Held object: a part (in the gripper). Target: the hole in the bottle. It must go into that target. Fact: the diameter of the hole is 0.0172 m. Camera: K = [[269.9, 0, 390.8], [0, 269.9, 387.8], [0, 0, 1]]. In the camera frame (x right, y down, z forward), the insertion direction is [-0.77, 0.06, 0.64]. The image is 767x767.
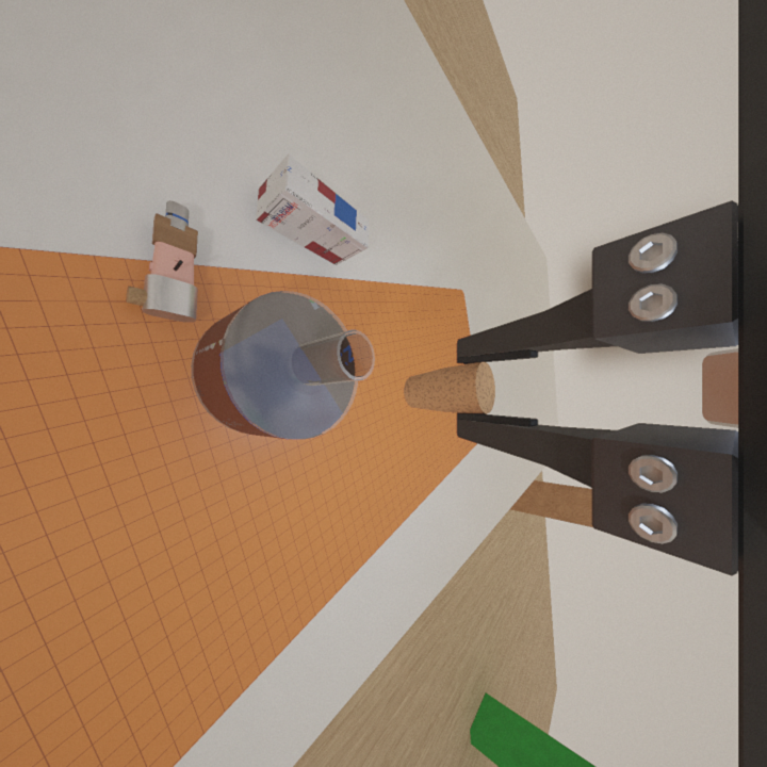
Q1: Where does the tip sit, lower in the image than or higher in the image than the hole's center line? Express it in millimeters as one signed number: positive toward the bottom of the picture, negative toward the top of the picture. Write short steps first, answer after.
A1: Tip at (413, 391), hole at (357, 355)
Gap along the axis ≈ 12.6 mm
Pushed straight in, it lands at (389, 393)
Its miss has a component of 41.6 px toward the bottom of the picture
Scale that way ≈ 2.43 px/mm
Offset = 41.6 / 2.43 = 17.1 mm
Answer: 17.1

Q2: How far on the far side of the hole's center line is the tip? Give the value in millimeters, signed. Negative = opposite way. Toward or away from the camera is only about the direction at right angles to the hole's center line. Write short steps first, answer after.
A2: Tip at (413, 391), hole at (357, 355)
Gap along the axis ≈ 12.6 mm
Pushed straight in, it lands at (389, 393)
Its miss has a component of 27.6 px to the far side
Scale that way ≈ 1.65 px/mm
Offset = 27.6 / 1.65 = 16.7 mm
Answer: 16.7

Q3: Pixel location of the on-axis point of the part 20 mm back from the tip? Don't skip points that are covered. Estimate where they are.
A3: (458, 389)

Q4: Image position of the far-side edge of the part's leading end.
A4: (421, 389)

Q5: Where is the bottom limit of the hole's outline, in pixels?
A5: (360, 377)

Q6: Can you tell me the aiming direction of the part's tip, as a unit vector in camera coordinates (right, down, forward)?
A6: [-0.77, 0.06, 0.64]

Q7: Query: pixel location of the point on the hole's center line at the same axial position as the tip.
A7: (381, 350)

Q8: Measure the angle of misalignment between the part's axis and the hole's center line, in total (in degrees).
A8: 0
